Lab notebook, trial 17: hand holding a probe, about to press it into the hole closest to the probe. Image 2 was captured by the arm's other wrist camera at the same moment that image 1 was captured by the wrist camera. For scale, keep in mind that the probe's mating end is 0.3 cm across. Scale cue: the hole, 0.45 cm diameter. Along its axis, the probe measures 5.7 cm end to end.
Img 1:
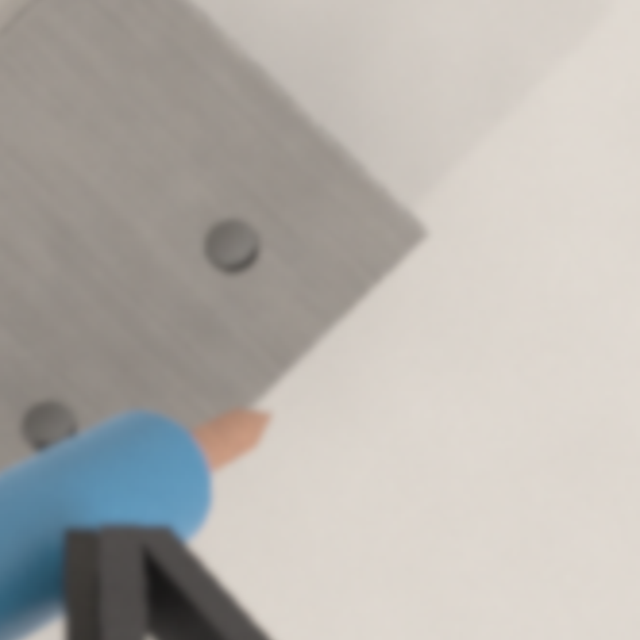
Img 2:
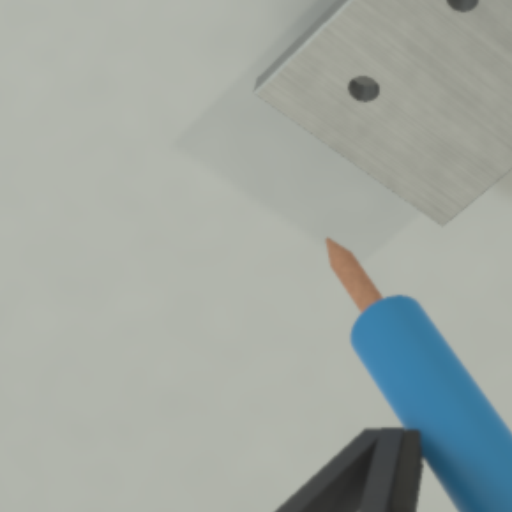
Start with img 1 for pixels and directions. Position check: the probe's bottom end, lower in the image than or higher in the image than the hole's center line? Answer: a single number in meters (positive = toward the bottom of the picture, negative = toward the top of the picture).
+0.0041
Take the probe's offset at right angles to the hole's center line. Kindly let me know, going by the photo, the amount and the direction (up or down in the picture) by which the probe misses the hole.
Down, 4.1 mm
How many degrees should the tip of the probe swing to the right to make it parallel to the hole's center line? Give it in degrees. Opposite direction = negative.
-29
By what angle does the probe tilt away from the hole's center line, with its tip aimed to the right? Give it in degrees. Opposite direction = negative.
+29
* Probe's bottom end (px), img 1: [269, 415]
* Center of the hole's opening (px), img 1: [231, 246]
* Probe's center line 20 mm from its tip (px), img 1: [130, 490]
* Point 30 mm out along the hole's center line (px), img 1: [258, 331]
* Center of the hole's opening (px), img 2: [363, 89]
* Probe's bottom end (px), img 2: [327, 239]
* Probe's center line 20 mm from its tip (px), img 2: [395, 339]
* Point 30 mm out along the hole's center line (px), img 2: [339, 225]
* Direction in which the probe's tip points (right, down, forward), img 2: [-0.49, -0.54, 0.68]
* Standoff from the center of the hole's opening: 0.0374 m
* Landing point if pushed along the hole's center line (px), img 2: [360, 64]
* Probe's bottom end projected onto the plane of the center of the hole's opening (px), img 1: [233, 296]
